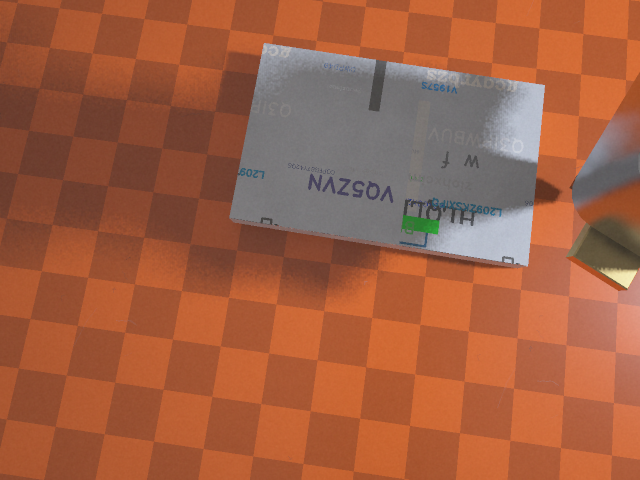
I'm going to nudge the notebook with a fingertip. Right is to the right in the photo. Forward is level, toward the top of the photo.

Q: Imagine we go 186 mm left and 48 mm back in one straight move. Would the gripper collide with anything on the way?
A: Yes
